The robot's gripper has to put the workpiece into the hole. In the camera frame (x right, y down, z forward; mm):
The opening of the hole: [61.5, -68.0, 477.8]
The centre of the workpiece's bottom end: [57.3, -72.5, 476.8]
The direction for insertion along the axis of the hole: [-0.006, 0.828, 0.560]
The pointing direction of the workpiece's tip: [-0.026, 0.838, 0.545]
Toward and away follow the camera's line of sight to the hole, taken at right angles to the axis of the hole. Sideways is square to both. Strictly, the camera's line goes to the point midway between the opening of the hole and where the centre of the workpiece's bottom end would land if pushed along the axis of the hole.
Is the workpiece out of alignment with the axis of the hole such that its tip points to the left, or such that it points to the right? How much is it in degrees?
Left, 1 degree
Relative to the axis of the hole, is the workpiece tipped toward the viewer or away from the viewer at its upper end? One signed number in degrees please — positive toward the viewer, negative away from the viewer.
-1
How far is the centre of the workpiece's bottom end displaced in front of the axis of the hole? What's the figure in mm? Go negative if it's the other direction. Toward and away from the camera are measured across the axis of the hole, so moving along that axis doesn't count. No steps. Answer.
-1
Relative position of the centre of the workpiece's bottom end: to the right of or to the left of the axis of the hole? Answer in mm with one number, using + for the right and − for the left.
-4
